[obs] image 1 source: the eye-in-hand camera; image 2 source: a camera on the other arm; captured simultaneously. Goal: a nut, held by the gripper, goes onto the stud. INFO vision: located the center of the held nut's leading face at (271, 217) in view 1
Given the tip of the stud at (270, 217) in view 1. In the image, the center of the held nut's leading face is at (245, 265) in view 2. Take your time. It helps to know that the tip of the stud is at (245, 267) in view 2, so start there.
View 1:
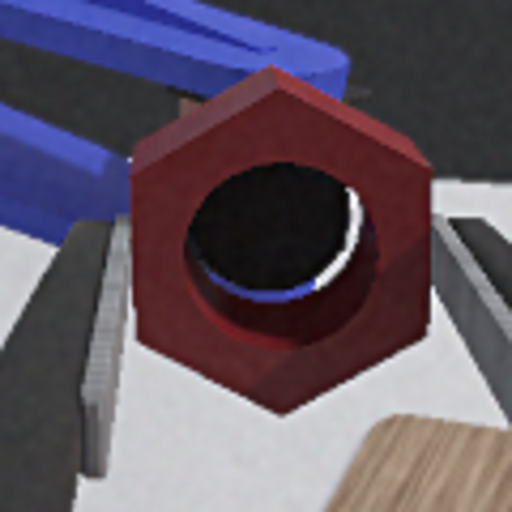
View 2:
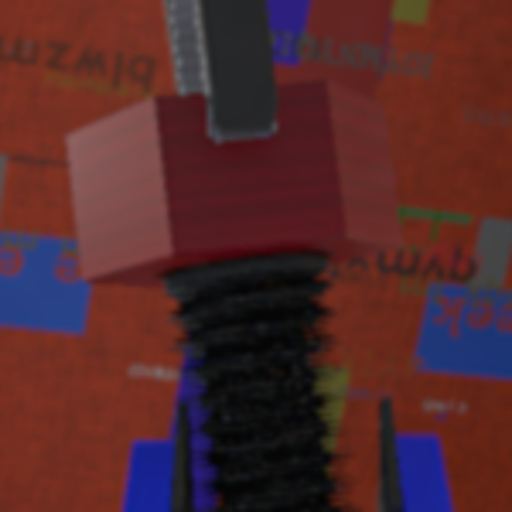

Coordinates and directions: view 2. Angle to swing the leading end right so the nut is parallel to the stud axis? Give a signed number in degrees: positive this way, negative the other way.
0
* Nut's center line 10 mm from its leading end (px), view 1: (278, 246)
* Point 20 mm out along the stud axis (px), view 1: (285, 279)
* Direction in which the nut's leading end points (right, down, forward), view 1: [0.04, -0.24, 0.97]
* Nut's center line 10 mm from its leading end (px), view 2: (231, 158)
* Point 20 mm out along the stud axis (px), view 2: (219, 54)
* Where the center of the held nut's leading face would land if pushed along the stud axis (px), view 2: (245, 267)
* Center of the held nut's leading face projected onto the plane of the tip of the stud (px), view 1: (271, 216)
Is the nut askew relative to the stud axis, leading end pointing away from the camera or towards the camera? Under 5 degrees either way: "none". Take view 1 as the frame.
none
